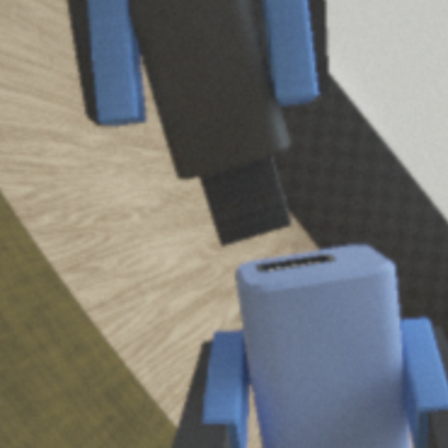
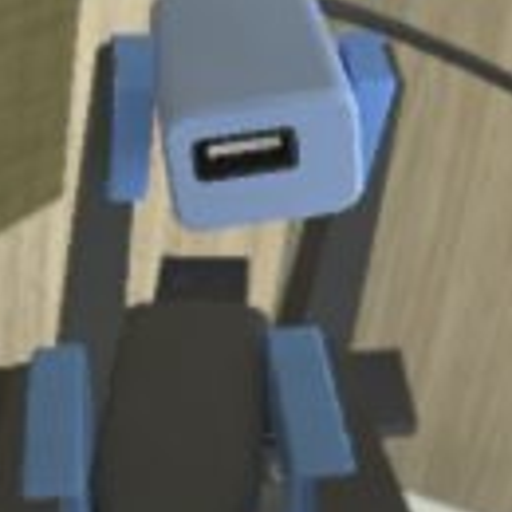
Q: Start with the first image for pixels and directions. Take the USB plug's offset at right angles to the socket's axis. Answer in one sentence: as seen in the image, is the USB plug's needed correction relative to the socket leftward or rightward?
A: Its needed correction is rightward.

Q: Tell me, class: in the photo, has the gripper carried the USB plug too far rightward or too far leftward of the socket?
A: It has carried it too far leftward.

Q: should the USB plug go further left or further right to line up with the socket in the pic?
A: further right

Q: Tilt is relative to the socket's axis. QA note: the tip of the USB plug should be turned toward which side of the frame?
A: Left

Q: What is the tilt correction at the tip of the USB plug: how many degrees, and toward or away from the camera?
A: 1.6° toward the camera

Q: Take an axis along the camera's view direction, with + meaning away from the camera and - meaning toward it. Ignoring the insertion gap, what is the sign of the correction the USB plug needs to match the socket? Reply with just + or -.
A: +

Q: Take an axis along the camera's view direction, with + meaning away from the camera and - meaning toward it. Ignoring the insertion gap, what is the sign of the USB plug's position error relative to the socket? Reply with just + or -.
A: -

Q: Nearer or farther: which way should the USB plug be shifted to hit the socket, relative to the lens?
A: Farther
